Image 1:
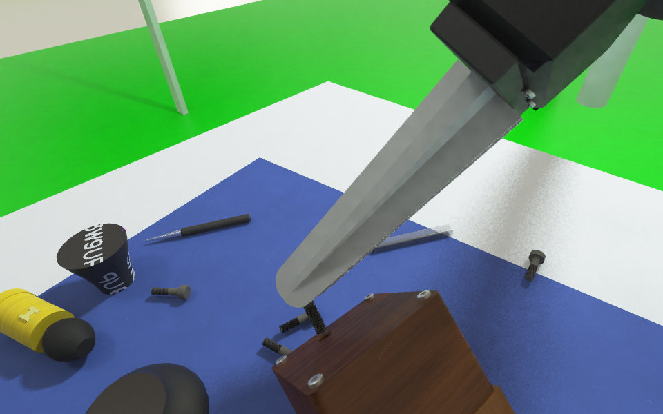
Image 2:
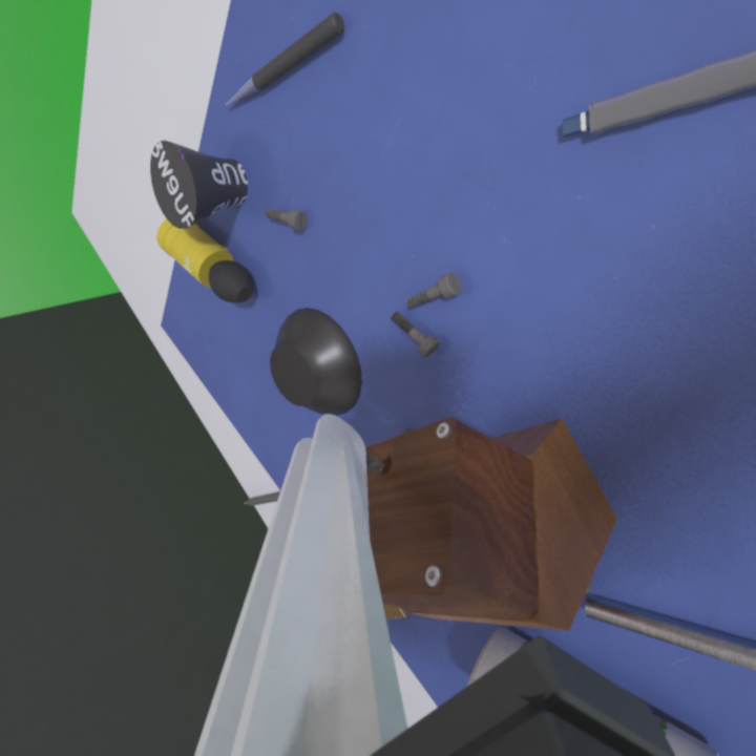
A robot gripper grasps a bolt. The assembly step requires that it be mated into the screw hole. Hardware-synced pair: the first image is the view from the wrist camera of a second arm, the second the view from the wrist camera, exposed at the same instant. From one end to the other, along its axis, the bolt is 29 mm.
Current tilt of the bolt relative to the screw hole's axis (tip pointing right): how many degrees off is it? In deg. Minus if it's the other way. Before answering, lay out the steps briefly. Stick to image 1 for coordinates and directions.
Tip at (322,332)
10 mm back along its center line: (312,313)
If it were straight, that would be at (312,314)
The difference has a component of 0.9 px right
At about 2.1 px/mm, that's 0.9 / 2.1 = 0.4 mm
Its back end leans asin(0.4 / 10) = 2° that way, so its tip points left
=> -2
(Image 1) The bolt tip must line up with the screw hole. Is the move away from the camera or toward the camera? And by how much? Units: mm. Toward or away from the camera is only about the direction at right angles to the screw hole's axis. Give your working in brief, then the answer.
Image 1: tip at (322,332), screw hole at (323,336)
Image 2: tip at (379,467), screw hole at (384,465)
Let g be the gap along the axis, d the offset away from image 1's camera, and s the offset to the right in image 1
s ≈ 0.3 mm
In image 1 it looks 2.0 mm out along the axis: 0.97 g + 0.25 d = 2.0
In image 2 it looks 1.8 mm across the axis (down is positive): -0.99 d - 0.16 s = 1.8
Solving: g = 2.5 mm, d = -1.9 mm
=> away, 1.9 mm
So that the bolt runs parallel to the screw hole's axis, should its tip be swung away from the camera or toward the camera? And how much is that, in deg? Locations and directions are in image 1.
away, 3 degrees
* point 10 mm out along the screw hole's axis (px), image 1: (313,318)
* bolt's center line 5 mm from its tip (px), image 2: (370,462)
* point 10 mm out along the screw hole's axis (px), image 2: (366,457)
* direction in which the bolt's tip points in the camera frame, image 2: [0.74, 0.46, 0.48]
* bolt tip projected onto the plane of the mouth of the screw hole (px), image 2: (383,469)
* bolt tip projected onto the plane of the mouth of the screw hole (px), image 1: (324,336)
